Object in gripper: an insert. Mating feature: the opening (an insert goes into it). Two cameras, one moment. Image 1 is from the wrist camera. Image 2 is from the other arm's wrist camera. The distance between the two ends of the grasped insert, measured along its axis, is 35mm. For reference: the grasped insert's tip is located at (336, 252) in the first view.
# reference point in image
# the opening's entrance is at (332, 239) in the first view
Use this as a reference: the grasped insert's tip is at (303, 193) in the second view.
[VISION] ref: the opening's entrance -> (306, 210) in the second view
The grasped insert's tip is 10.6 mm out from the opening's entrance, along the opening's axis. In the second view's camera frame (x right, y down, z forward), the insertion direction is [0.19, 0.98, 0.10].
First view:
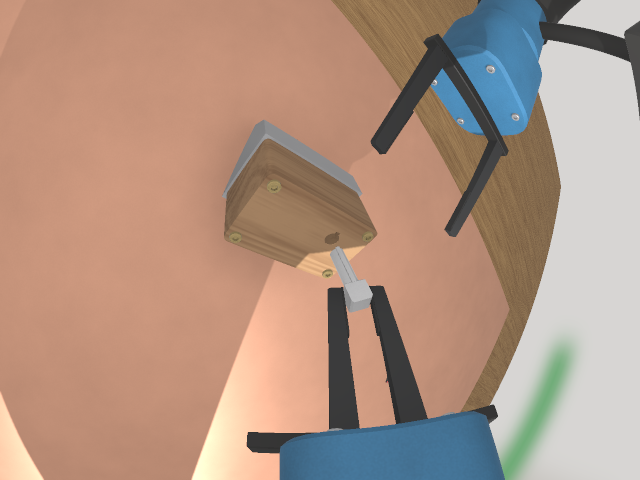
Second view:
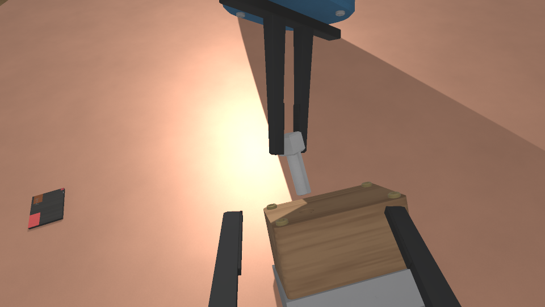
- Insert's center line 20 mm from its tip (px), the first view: (349, 280)
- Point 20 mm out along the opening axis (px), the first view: (340, 265)
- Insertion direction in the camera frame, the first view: [-0.20, -0.69, 0.70]
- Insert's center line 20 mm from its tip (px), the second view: (294, 160)
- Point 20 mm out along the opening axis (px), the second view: (300, 177)
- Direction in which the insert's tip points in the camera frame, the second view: [0.27, 0.95, 0.17]
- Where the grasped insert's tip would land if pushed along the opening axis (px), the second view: (306, 210)
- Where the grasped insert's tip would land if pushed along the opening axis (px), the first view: (332, 239)
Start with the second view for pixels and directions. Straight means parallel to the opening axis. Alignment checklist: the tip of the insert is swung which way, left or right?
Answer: right
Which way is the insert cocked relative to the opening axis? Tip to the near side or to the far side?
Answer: Far side
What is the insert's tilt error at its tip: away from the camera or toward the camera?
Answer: The tip is off by 4° away from the camera.
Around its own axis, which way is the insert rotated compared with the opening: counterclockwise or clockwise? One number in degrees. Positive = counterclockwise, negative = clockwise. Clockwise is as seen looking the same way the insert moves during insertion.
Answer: +39
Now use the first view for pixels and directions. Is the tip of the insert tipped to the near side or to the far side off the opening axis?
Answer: Near side
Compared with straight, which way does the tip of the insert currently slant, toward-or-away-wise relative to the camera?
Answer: Toward the camera
